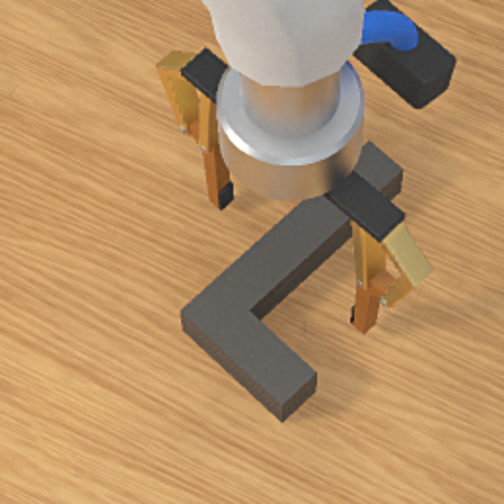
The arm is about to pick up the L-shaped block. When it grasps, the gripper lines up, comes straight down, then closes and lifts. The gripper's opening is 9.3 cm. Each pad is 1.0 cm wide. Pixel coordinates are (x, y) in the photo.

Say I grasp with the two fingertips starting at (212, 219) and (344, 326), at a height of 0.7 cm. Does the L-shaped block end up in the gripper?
Yes
